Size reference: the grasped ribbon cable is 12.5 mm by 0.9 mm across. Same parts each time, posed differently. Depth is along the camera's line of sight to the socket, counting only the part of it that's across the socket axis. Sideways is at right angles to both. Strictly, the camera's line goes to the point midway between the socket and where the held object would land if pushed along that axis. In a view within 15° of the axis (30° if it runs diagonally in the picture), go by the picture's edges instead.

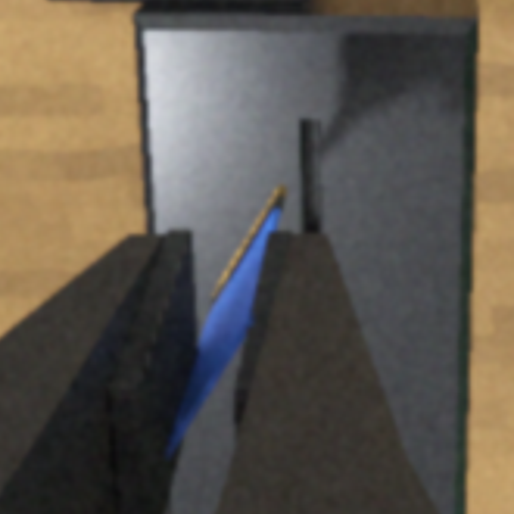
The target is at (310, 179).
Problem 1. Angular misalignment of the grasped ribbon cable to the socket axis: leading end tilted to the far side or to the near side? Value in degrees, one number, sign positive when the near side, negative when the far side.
-6
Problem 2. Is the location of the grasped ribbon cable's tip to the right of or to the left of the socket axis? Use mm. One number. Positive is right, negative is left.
-4.2
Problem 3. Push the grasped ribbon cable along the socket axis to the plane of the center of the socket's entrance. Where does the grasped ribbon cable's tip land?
(274, 172)
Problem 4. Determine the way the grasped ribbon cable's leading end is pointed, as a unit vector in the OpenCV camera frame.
[0.00, -0.30, 0.95]

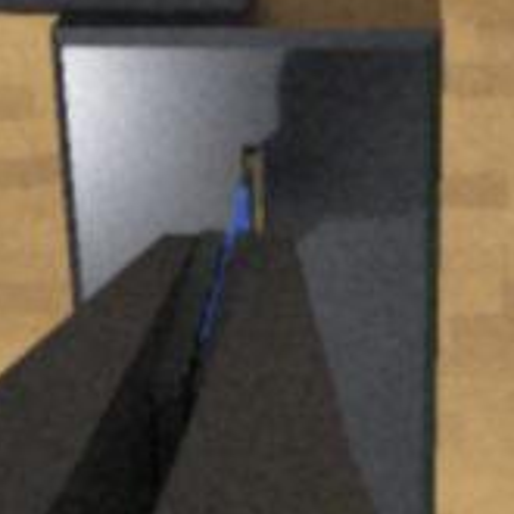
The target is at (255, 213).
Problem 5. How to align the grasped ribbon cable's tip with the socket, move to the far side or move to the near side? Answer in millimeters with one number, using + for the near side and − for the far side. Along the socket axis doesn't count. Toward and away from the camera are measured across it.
0.0
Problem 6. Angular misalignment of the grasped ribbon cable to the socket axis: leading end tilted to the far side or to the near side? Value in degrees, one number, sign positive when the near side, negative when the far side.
0
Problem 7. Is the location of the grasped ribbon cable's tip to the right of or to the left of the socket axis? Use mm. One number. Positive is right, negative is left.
0.0
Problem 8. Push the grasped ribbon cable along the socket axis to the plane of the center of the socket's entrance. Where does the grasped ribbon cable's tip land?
(255, 213)
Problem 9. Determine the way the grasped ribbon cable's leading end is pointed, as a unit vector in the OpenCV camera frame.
[0.01, -0.40, 0.92]

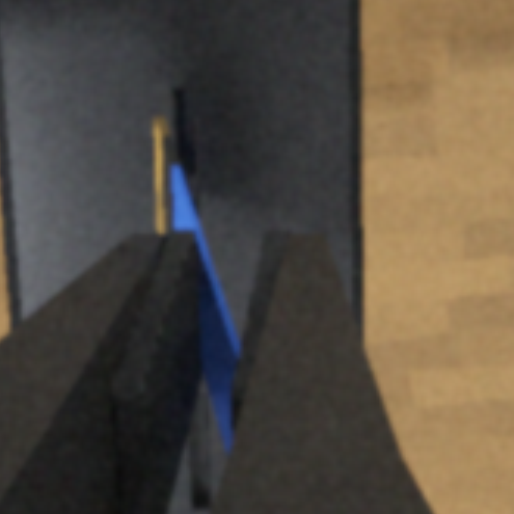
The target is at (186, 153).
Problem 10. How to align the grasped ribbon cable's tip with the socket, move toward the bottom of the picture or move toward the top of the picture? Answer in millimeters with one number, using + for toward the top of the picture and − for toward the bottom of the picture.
0.0
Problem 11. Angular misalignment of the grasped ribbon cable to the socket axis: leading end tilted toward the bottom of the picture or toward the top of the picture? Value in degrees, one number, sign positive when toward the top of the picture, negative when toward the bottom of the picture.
17
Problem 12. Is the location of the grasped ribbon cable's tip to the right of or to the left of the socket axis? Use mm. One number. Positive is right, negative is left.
-2.8
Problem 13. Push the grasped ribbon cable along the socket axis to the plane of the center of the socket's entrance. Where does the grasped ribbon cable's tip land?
(159, 154)
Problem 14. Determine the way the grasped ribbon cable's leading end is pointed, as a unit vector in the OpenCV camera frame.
[-0.26, -0.56, 0.79]

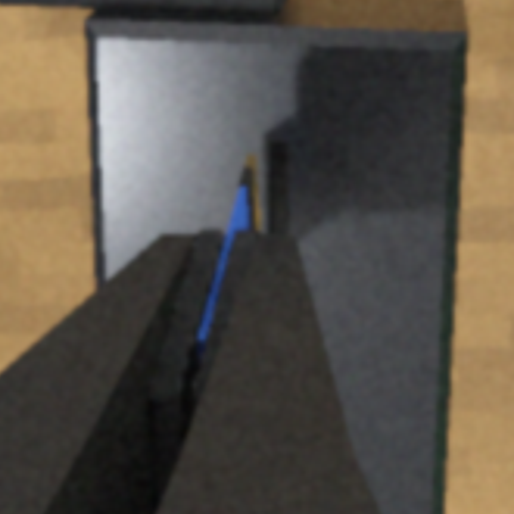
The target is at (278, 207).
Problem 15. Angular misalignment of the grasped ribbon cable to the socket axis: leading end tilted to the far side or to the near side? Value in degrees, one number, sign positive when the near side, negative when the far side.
2
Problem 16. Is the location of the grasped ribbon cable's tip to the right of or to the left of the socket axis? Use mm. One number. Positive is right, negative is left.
-2.1
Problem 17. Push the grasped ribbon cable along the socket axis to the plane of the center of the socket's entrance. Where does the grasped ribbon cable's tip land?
(258, 203)
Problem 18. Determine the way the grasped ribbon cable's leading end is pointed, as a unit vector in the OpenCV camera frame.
[0.01, -0.40, 0.92]

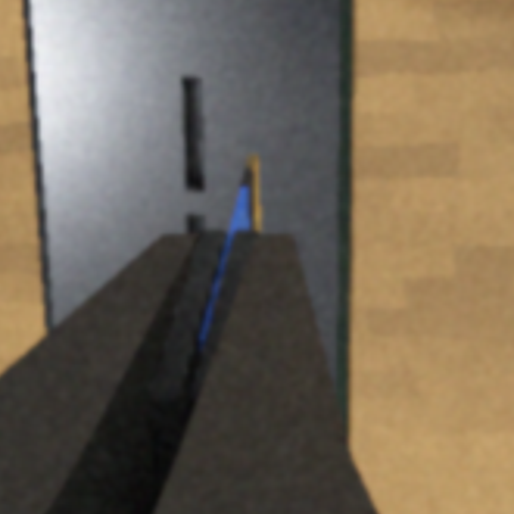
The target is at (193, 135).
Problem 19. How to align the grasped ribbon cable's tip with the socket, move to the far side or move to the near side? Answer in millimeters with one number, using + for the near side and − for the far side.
-3.9
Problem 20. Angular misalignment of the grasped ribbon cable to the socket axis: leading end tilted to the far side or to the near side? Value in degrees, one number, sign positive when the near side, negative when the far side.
0
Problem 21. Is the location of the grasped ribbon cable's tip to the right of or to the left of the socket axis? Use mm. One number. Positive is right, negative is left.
8.9
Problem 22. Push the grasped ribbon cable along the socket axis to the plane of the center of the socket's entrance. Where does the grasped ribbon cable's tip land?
(275, 129)
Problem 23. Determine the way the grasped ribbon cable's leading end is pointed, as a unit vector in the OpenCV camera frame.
[0.01, -0.40, 0.92]

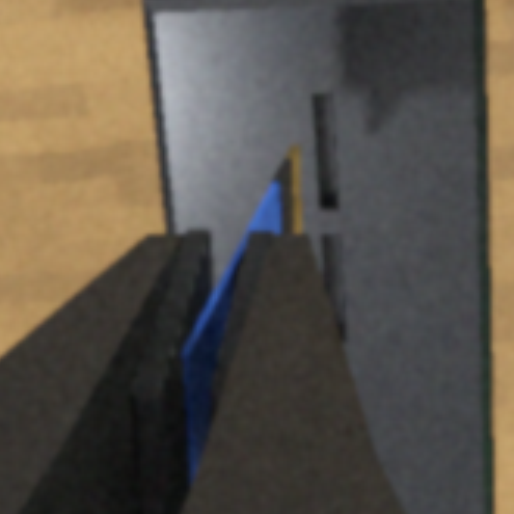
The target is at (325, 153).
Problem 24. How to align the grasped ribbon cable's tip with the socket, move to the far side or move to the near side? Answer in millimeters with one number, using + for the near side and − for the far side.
-1.7
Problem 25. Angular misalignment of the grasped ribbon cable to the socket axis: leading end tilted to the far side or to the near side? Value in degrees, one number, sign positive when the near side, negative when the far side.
4
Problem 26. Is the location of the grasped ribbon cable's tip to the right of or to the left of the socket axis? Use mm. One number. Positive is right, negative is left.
-2.2
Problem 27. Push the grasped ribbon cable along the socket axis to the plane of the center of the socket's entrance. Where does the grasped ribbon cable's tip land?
(308, 135)
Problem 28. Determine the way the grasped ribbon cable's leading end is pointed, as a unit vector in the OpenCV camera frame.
[0.13, -0.44, 0.89]

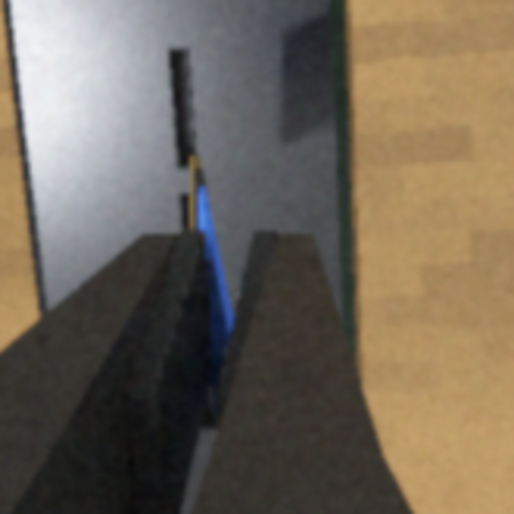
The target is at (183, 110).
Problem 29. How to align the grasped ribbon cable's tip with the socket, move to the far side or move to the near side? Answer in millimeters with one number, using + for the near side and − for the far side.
2.2
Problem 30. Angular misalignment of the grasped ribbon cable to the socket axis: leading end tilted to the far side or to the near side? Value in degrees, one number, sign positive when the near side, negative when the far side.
-4
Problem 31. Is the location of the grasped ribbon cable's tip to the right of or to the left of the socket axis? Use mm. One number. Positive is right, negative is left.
5.2
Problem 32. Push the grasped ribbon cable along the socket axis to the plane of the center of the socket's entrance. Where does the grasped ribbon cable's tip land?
(219, 144)
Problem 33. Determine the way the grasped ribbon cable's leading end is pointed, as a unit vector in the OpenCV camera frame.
[-0.17, -0.39, 0.91]
